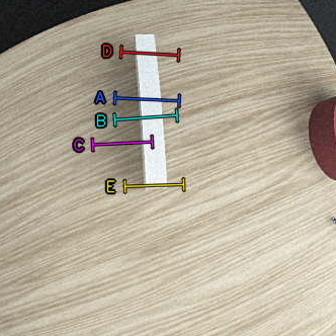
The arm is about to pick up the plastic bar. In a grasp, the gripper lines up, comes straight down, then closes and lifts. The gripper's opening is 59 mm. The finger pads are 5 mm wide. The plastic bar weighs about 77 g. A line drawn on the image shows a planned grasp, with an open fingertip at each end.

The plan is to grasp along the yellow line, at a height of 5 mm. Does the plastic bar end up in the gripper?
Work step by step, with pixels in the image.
Open fingertips: (124, 186) and (183, 184)
Way in: clear.
The fingers overlap it by 23 mm from their tips.
Width at the pads: 18 mm
Once gripped, the pads press on it head-on.
Weight: about 77 g
Center of mass: (149, 108), 77 mm horizontally from the middle of where it's gripped
The pads can hold that.
Answer: Yes
